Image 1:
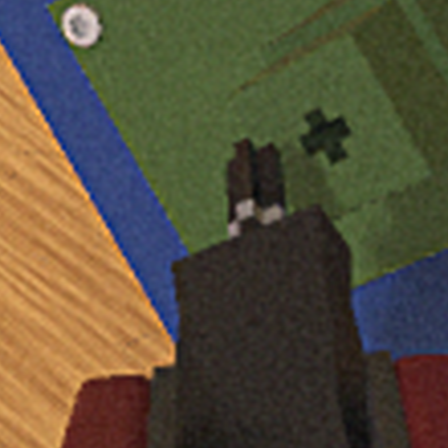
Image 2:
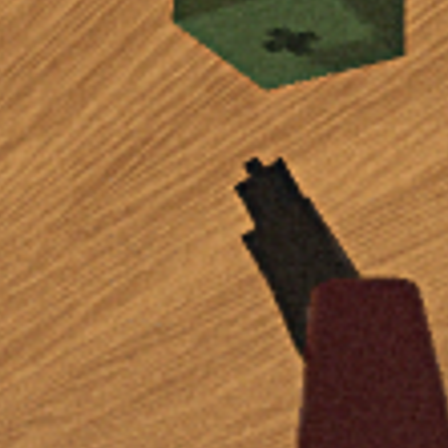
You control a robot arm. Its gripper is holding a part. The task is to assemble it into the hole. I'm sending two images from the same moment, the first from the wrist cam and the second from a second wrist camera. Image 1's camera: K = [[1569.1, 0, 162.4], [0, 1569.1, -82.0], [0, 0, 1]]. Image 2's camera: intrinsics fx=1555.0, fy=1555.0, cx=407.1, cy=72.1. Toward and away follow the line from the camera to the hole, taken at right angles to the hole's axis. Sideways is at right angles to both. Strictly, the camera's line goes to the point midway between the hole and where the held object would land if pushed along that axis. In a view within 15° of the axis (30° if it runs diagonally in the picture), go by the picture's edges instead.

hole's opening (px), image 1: (325, 136)
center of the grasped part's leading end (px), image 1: (253, 156)
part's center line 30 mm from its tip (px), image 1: (271, 388)
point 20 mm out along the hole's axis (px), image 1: (250, 203)
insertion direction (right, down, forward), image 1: [0.47, -0.22, 0.85]
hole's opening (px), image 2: (291, 42)
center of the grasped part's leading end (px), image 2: (260, 176)
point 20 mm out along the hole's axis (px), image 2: (285, 217)
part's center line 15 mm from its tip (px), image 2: (311, 270)
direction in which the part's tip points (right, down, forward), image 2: [-0.39, -0.55, 0.74]
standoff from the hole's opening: 14.6 mm
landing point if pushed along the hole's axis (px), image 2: (265, 50)
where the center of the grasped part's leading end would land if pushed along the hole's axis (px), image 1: (307, 111)

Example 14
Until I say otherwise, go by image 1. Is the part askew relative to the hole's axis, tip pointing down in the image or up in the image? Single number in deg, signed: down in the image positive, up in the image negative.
-34

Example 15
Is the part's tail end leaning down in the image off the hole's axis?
yes

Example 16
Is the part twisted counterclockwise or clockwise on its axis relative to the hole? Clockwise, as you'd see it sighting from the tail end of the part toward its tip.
clockwise

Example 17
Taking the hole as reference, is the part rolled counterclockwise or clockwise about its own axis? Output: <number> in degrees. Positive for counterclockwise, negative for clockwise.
-10

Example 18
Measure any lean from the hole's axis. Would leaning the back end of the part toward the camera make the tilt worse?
Yes

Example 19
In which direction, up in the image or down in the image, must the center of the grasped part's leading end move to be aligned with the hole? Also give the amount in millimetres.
down, 3.4 mm

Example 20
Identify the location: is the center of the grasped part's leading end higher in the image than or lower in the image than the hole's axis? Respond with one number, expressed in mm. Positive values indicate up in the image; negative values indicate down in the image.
3.4

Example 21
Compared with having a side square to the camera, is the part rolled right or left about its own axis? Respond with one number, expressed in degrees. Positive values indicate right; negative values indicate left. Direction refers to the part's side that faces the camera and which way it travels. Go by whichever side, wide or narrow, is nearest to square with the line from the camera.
-24
